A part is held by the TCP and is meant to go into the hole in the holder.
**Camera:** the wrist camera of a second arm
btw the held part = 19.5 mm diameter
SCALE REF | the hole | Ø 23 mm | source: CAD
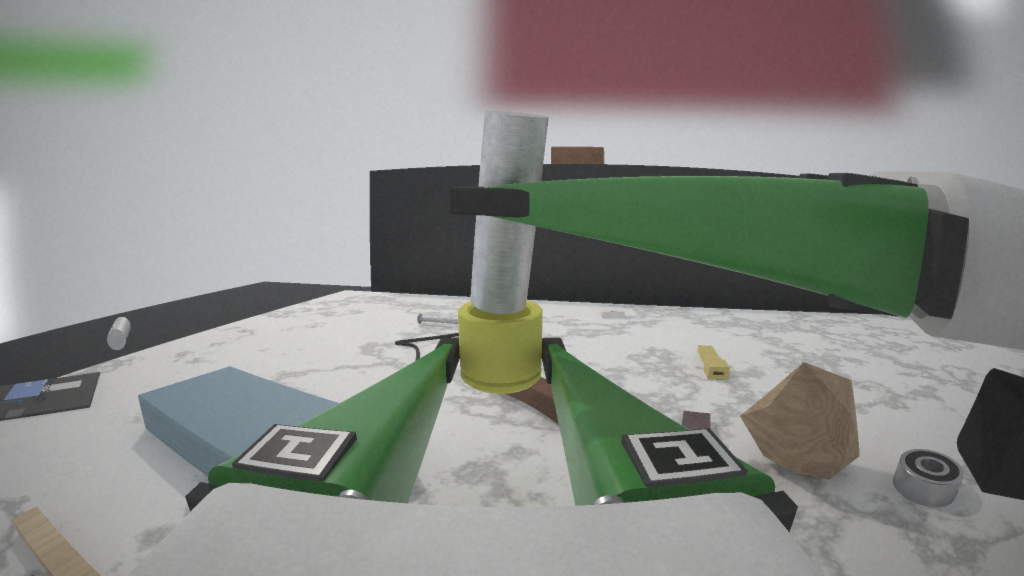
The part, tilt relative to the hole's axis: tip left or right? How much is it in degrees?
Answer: 5° left
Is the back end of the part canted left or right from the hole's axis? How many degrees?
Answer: 5° right
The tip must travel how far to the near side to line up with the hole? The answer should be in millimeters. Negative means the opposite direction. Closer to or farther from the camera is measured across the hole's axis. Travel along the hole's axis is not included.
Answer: -9.3
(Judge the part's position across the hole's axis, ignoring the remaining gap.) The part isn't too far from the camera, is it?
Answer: No, it isn't.
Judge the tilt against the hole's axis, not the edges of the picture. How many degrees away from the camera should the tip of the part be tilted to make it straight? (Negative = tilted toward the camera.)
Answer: -10°
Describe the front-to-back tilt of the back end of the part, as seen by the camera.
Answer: Leaning toward the camera
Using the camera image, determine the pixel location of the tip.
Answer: [498, 300]
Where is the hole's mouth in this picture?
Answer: [500, 309]
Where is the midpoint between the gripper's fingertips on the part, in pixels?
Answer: [480, 196]
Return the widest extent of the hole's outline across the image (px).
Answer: 62
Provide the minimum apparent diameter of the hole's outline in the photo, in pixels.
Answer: 19
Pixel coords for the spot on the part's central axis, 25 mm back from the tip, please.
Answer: [505, 232]
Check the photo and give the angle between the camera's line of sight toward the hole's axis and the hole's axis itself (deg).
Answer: 72
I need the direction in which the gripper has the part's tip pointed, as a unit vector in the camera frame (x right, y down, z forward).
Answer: [-0.10, 0.90, 0.42]
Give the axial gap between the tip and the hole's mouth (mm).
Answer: 6.2
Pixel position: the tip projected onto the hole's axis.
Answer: [500, 293]
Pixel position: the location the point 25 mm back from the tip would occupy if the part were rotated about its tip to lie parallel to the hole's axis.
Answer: [497, 229]
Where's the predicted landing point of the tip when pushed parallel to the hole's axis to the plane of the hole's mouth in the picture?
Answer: [498, 317]
